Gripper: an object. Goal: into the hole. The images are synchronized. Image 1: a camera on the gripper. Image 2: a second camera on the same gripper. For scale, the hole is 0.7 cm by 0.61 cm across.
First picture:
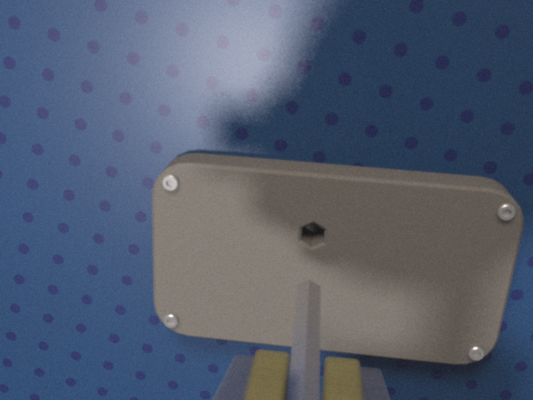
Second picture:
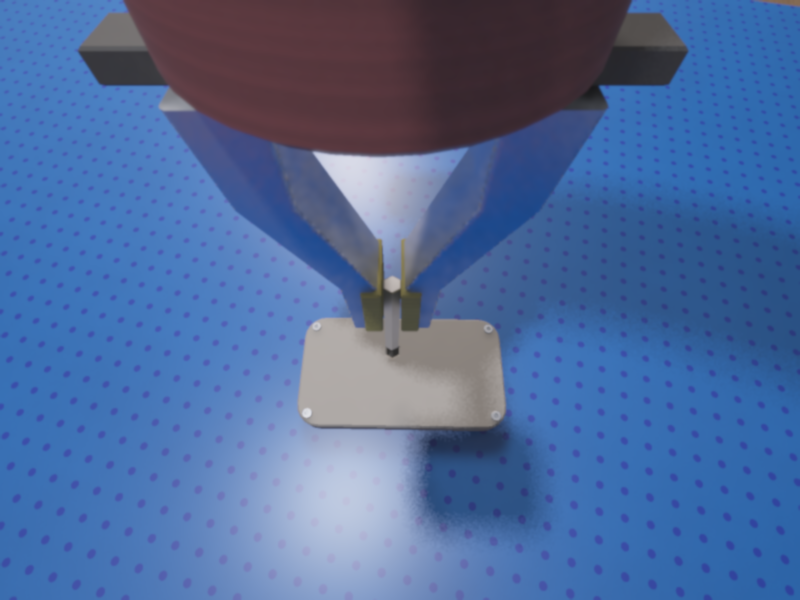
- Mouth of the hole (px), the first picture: (312, 236)
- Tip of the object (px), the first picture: (308, 290)
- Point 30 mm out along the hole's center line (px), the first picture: (308, 291)
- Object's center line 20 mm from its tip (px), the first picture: (306, 339)
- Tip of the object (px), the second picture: (391, 343)
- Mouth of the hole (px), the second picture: (392, 350)
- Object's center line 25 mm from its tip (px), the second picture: (392, 322)
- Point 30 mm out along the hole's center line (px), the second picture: (391, 329)
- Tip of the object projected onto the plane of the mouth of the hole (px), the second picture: (392, 358)
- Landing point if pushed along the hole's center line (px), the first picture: (311, 249)
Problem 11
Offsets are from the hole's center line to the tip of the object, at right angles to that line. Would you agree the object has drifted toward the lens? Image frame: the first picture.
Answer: No
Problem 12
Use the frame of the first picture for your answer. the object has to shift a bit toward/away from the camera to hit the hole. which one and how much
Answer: toward, 3.8 mm
